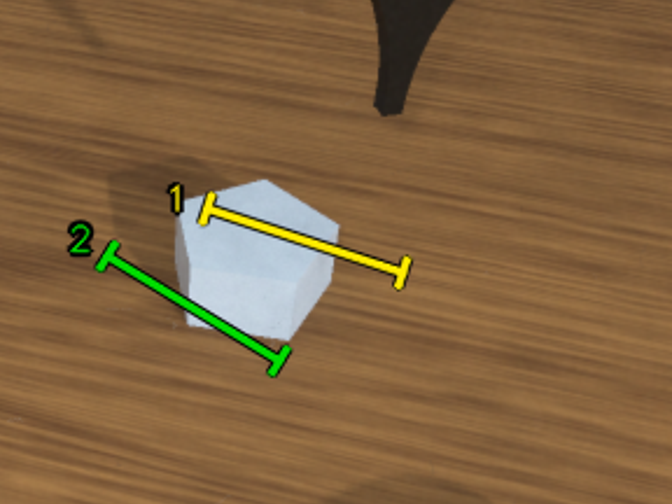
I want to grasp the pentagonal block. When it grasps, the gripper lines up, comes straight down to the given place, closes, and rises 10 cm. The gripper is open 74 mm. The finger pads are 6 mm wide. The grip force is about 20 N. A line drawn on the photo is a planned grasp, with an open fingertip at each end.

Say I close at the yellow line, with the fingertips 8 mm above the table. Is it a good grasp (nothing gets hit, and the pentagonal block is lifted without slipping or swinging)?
No
